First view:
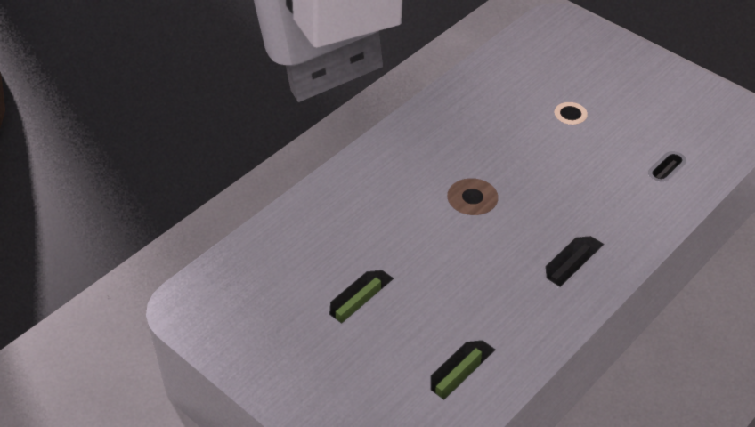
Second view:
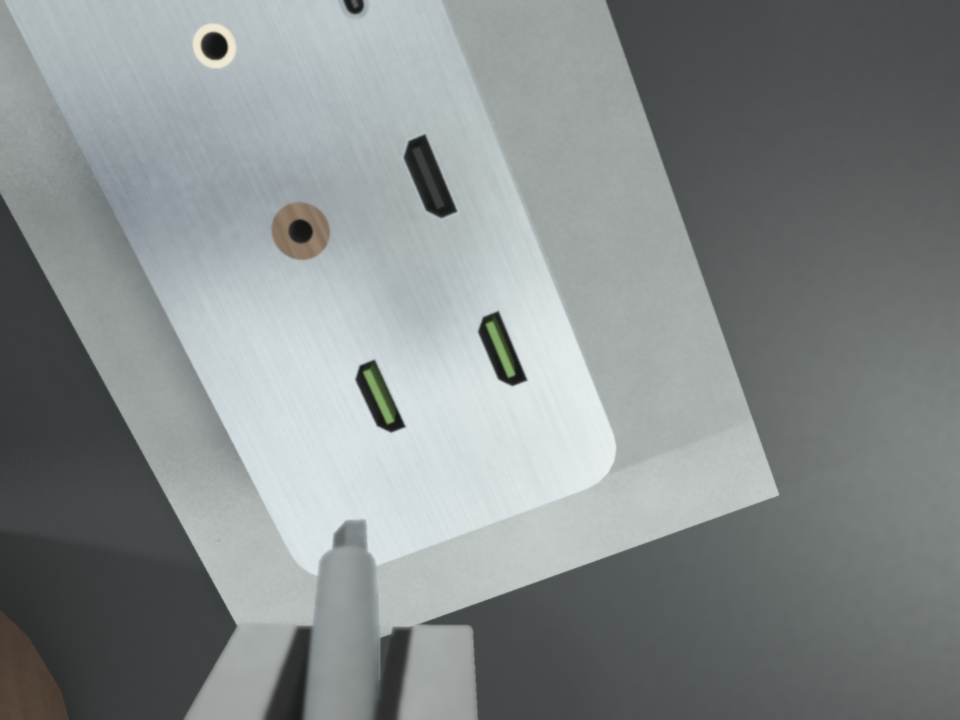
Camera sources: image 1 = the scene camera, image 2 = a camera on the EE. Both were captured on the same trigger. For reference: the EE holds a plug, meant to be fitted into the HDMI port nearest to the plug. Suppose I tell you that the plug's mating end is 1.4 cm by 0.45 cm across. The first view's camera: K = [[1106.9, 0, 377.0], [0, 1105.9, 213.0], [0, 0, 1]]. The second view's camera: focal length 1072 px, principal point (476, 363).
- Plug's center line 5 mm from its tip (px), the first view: (330, 52)
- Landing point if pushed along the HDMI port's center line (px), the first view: (343, 305)

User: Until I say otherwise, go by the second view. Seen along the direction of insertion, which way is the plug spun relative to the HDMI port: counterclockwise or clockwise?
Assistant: It's spun clockwise.

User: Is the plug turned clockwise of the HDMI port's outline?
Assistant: Yes.
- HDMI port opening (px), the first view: (358, 293)
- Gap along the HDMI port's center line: 55.9 mm
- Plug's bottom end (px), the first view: (334, 75)

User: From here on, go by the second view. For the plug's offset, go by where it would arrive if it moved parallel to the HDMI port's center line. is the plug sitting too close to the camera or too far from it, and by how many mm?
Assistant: too far from the camera, 3.2 mm

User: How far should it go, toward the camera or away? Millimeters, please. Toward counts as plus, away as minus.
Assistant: +3.2 mm
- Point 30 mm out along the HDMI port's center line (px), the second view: (361, 462)
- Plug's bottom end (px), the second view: (352, 561)

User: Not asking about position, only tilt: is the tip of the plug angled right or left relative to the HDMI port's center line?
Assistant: Left
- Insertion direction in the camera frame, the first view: [0.00, 0.68, 0.74]
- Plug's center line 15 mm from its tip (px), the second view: (348, 632)

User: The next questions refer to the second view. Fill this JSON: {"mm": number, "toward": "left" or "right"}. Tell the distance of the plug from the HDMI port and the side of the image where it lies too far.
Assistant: {"mm": 2.2, "toward": "right"}

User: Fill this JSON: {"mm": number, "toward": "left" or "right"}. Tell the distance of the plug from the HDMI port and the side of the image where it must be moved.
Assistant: {"mm": 2.2, "toward": "left"}

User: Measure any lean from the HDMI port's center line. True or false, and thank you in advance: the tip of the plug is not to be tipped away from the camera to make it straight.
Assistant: False

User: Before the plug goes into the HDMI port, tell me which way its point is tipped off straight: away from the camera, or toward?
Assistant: Toward
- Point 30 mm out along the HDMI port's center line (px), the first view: (355, 182)
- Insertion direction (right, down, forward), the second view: [0.00, -0.31, 0.95]
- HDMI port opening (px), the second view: (378, 398)
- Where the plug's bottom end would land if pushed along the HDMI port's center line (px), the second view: (385, 416)
